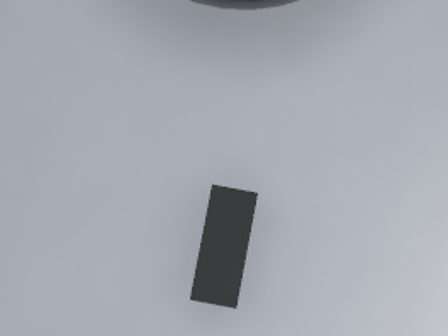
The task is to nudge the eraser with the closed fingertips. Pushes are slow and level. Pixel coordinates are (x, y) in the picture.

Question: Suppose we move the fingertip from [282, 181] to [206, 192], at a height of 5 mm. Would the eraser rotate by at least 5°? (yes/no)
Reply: yes
